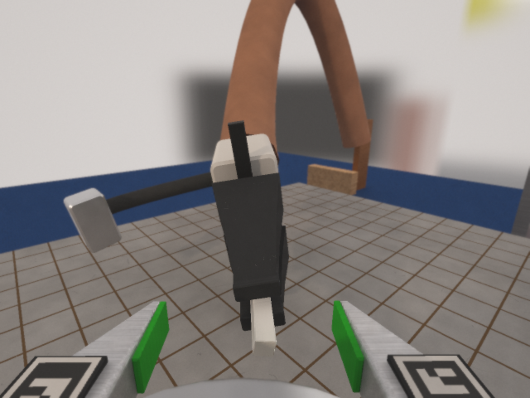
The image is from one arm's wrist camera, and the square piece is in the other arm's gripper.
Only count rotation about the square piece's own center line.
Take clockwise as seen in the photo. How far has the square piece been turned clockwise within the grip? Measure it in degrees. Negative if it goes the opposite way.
16
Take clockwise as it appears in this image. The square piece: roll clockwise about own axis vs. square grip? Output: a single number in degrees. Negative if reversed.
16
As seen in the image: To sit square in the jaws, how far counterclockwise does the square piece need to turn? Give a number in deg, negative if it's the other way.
16
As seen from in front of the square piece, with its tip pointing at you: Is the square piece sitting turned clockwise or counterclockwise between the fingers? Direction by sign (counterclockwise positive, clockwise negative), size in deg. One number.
-16
